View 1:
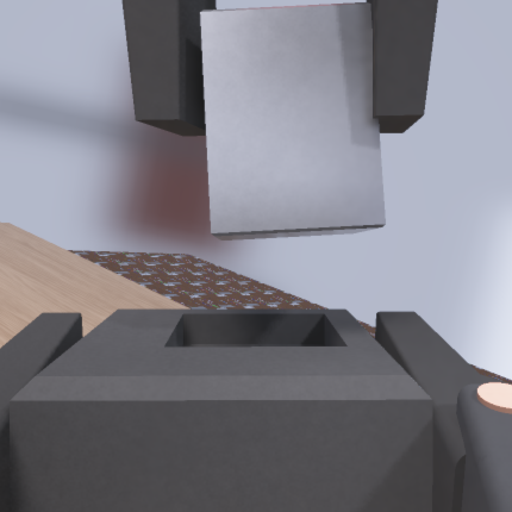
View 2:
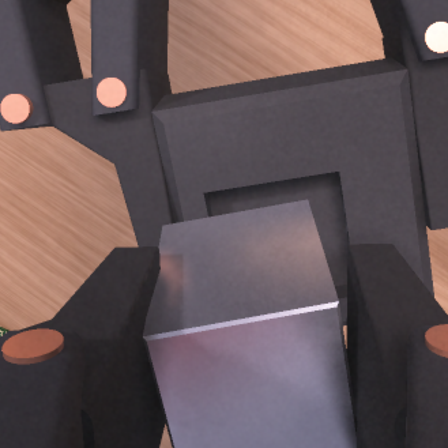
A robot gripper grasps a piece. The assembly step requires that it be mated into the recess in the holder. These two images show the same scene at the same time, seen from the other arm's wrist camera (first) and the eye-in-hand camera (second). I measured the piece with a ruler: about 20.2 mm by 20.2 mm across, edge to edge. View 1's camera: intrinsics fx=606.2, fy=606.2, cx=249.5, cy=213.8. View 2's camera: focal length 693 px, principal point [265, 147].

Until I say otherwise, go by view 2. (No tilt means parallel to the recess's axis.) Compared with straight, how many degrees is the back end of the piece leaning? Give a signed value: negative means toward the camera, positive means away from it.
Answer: +4°

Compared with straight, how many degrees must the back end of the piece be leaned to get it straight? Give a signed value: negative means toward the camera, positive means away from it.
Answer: -4°

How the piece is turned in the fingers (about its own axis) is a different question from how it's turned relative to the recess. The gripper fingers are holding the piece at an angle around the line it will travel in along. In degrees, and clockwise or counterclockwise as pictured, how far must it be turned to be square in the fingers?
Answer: 9 degrees, clockwise

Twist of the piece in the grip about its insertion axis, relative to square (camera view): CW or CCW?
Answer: CCW

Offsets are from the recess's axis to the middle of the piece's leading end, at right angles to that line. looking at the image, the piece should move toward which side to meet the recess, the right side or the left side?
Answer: the right side

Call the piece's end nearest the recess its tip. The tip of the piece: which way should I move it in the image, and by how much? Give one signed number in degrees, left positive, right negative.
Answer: -4°

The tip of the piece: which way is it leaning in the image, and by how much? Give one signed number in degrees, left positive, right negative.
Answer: 4°

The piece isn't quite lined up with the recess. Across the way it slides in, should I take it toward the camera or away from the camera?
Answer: away

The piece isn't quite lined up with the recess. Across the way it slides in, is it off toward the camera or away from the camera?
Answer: toward

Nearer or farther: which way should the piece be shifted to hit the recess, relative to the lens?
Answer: Farther
